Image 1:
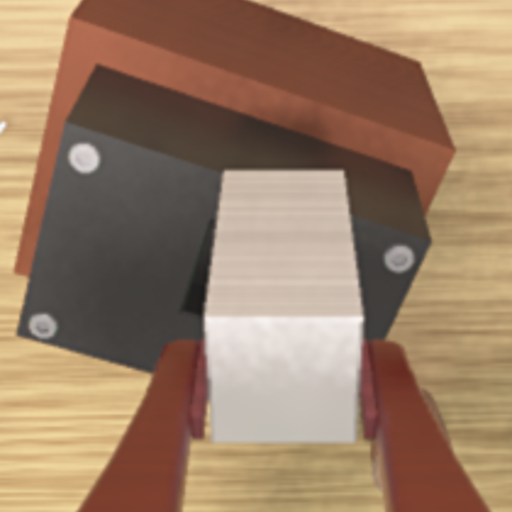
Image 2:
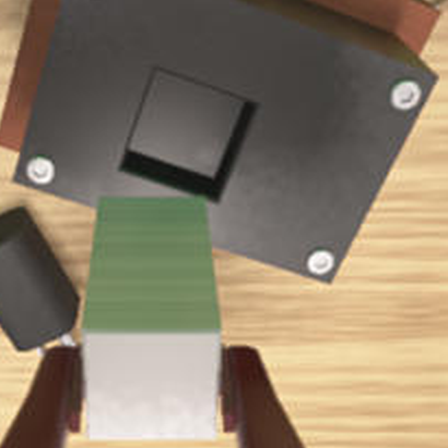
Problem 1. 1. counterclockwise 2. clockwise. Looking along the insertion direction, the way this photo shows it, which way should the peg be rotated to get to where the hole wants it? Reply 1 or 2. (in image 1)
2
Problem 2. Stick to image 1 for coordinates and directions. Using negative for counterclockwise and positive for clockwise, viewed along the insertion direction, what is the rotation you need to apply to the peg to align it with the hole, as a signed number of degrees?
+19°
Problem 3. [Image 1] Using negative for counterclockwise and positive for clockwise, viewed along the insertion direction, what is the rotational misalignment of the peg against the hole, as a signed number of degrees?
-19°
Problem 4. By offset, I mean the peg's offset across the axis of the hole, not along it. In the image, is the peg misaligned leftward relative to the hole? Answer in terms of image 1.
No
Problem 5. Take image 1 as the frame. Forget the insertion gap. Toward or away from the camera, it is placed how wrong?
Too much toward the camera
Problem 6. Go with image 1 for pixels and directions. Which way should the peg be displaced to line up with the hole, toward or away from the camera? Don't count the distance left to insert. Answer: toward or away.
away
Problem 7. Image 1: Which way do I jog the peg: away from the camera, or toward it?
away
